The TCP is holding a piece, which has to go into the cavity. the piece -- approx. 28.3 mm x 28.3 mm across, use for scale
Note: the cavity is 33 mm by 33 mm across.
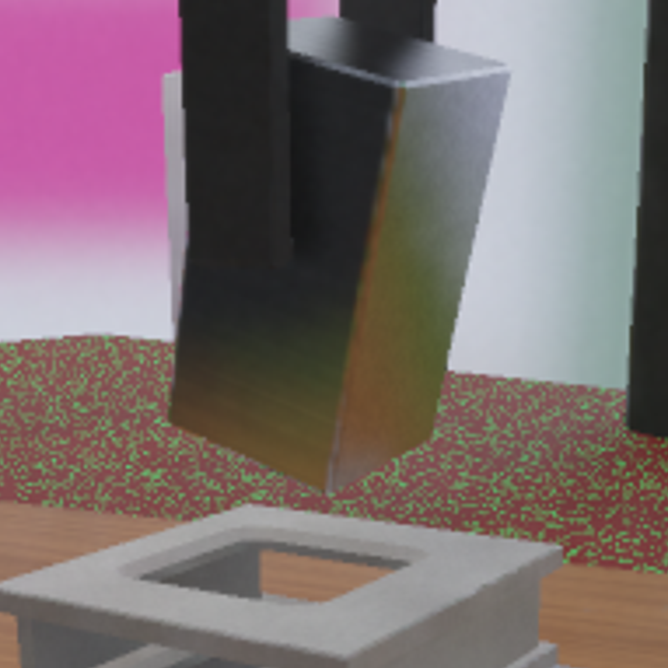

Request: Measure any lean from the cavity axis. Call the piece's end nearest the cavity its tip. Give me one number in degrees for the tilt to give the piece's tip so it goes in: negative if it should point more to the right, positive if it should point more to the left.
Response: -8.9°
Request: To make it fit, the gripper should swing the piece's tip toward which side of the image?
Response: Right
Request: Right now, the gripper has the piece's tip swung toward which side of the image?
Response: Left
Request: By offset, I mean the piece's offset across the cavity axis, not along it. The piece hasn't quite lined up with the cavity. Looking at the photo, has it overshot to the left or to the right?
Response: It has overshot to the right.
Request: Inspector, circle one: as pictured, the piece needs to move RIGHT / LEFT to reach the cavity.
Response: Left
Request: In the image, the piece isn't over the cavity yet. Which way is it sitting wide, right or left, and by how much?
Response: Right, 4.3 mm
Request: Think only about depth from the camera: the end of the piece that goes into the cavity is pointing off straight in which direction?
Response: Away from the camera
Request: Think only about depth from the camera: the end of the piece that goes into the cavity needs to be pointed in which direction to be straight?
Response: Toward the camera
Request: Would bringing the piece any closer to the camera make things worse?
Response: Yes
